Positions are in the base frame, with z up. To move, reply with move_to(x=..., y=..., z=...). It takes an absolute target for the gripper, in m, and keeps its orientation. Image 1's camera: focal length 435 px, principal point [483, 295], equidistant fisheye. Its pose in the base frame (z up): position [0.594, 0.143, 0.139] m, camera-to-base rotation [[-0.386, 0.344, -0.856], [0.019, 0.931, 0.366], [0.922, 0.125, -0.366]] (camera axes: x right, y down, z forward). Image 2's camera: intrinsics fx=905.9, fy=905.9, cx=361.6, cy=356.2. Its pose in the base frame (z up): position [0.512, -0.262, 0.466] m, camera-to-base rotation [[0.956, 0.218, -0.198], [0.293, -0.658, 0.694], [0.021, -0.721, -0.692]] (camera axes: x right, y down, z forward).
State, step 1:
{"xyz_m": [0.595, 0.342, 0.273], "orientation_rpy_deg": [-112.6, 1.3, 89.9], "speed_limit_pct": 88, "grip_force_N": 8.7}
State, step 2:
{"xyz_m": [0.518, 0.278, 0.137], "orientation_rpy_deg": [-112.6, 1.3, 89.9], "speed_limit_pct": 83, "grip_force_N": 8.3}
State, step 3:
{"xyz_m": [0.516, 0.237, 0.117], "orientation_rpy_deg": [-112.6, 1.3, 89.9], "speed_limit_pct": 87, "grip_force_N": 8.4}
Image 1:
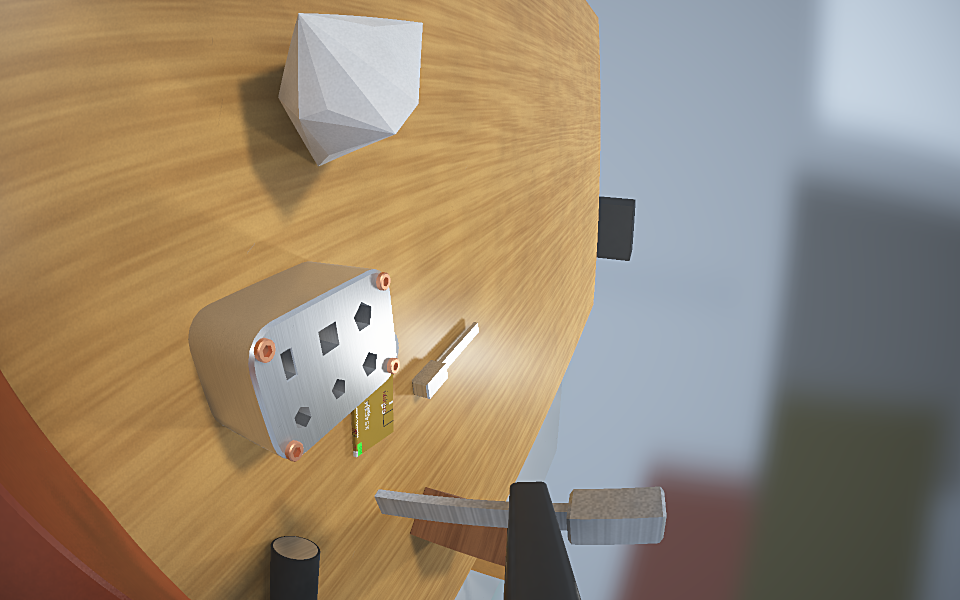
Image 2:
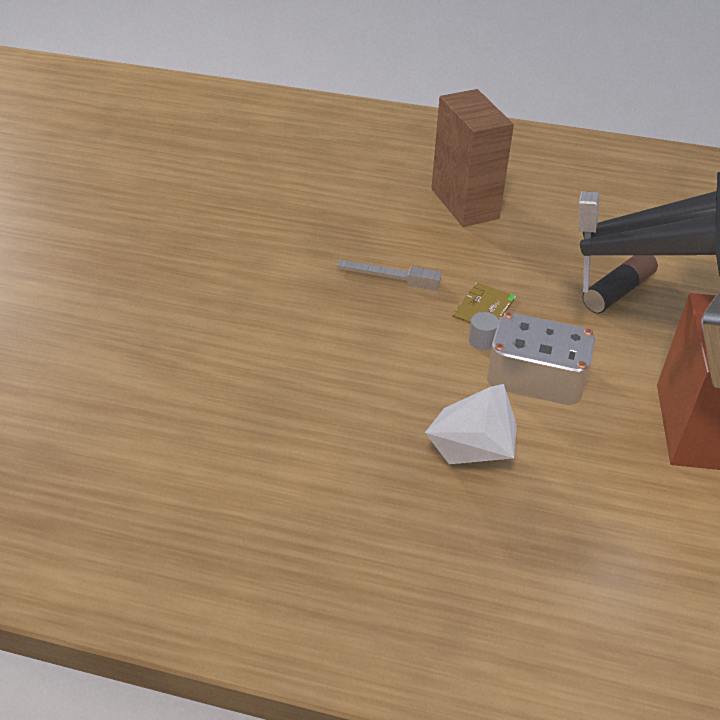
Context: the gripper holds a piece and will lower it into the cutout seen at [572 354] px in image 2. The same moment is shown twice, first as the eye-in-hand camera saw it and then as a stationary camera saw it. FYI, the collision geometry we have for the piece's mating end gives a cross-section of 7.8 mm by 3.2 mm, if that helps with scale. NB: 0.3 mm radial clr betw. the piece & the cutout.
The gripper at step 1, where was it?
[0.595, 0.342, 0.273]
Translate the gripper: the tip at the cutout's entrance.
move_to(x=0.516, y=0.194, z=0.094)
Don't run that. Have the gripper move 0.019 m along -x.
move_to(x=0.497, y=0.237, z=0.117)
